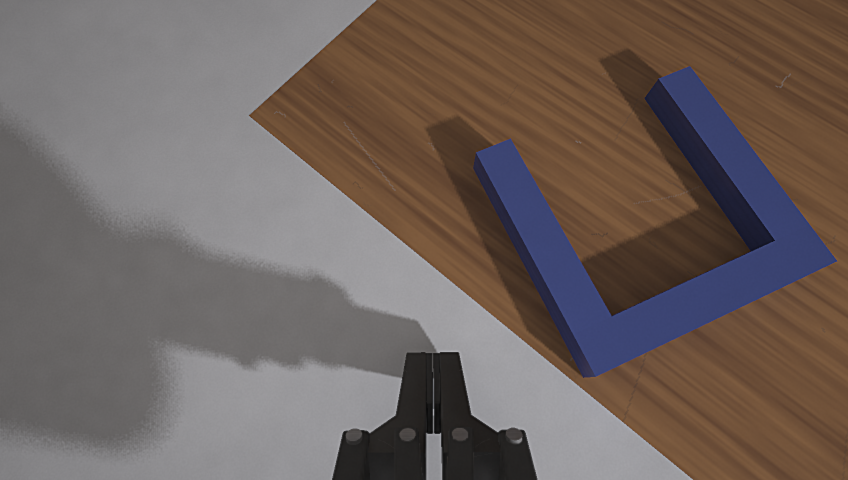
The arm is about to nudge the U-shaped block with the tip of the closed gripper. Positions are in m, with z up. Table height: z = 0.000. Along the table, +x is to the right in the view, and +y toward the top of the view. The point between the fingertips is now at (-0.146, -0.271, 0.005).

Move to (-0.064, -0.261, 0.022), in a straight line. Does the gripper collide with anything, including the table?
Yes

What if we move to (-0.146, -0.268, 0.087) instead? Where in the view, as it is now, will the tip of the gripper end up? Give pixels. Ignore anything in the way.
(432, 334)

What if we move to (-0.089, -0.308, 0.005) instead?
(599, 479)

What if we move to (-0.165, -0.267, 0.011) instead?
(380, 355)
